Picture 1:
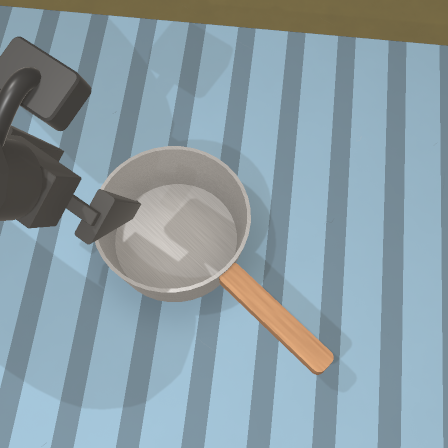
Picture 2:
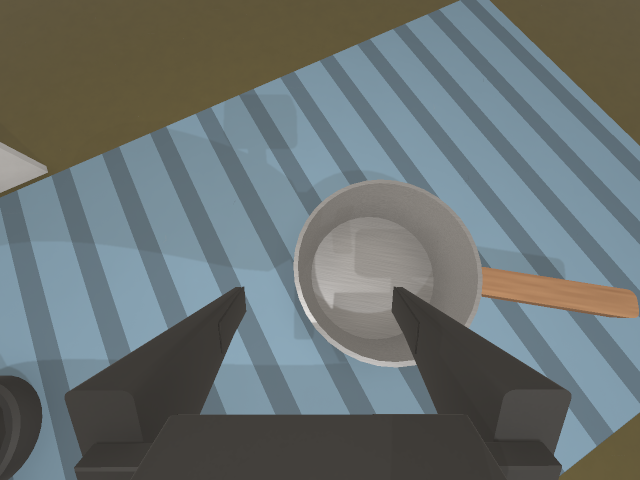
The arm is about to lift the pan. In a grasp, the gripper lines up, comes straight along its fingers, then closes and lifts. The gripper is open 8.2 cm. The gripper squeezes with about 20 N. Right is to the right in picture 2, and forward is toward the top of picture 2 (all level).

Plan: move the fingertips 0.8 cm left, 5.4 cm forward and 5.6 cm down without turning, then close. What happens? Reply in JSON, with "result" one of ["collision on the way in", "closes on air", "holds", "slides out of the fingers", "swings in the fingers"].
{"result": "swings in the fingers"}

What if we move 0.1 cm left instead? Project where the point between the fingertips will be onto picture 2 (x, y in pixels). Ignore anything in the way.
(316, 299)

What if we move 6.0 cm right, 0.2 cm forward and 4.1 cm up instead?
(466, 289)

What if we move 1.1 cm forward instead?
(319, 279)

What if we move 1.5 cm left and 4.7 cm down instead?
(298, 301)
